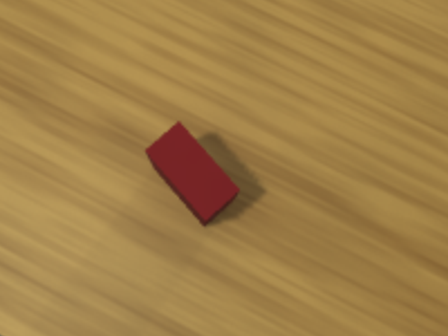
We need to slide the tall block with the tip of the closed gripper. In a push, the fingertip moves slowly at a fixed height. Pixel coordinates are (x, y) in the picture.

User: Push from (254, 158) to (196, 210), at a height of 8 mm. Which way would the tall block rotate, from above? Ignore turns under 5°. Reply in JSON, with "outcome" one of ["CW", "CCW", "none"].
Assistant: {"outcome": "CW"}
